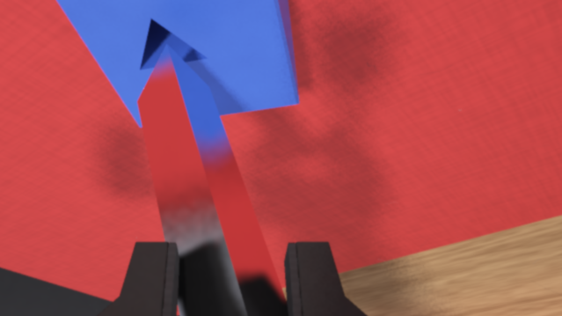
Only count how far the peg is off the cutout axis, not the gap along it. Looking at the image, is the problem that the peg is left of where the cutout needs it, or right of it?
It's right of it.
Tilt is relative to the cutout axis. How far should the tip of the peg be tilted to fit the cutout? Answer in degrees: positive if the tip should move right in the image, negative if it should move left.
+14°
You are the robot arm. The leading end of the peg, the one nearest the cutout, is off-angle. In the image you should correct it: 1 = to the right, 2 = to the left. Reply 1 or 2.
1
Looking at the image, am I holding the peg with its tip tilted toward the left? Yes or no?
Yes
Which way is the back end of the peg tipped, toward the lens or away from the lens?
Toward the lens
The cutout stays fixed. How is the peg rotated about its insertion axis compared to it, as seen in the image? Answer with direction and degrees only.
clockwise 13 degrees
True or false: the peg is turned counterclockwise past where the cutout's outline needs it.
False
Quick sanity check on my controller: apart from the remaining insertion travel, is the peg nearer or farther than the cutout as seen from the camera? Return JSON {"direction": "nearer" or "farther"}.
{"direction": "nearer"}
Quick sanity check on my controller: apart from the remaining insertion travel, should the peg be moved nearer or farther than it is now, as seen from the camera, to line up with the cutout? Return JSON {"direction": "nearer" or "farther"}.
{"direction": "farther"}
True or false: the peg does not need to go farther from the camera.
False
